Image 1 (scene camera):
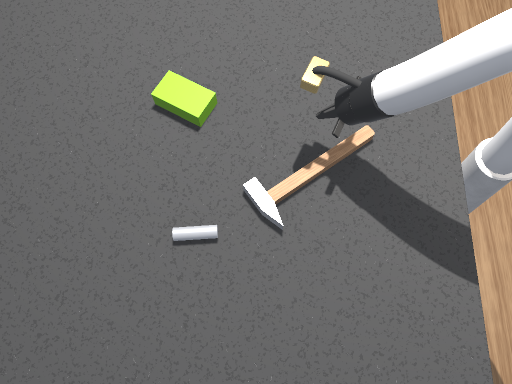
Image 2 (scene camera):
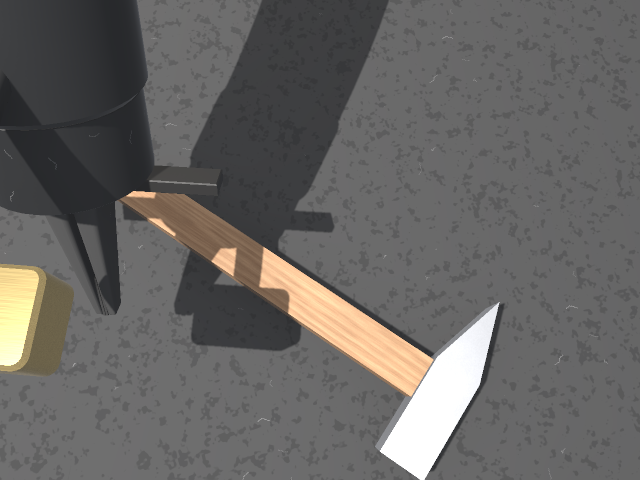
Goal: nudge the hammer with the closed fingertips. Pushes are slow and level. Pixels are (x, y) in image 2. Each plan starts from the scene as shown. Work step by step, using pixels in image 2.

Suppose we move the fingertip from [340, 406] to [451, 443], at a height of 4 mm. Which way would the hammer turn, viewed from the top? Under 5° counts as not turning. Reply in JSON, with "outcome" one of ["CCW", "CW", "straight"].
Center of mass: [411, 379]
Looking along the push, its line passes 28 mm right of the center of mass.
Pushing on the right turns it counterclockwise.
Answer: {"outcome": "CCW"}

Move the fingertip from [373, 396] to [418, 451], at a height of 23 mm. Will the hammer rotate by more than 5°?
Center of mass: [411, 379]
Looking along the push, its line passes 24 mm right of the center of mass.
Pushing on the right turns it counterclockwise.
Answer: Yes.

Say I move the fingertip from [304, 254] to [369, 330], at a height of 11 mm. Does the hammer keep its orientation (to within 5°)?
Center of mass: [411, 379]
The line of the push goes through the center of mass.
The fingertip meets that side 74° from head-on, so it slides along it, and the force ends up right of the center of mass.
That turns it counterclockwise.
Answer: No.

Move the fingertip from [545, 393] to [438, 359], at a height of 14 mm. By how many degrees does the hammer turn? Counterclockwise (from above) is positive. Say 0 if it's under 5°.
Center of mass: [411, 379]
Looking along the push, its line passes 15 mm right of the center of mass.
Pushing on the right turns it counterclockwise.
Answer: 26

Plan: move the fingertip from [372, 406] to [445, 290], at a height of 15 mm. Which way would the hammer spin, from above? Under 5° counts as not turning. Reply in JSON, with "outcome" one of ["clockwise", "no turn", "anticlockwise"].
Center of mass: [411, 379]
Looking along the push, its line passes 11 mm left of the center of mass.
Pushing on the left turns it clockwise.
Answer: {"outcome": "clockwise"}

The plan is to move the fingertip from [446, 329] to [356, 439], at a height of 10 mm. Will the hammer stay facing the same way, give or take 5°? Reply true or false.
Center of mass: [411, 379]
Looking along the push, its line passes 3 mm right of the center of mass.
The fingertip meets that side 81° from head-on, so it slides along it, and the force ends up right of the center of mass.
That turns it counterclockwise.
Answer: false
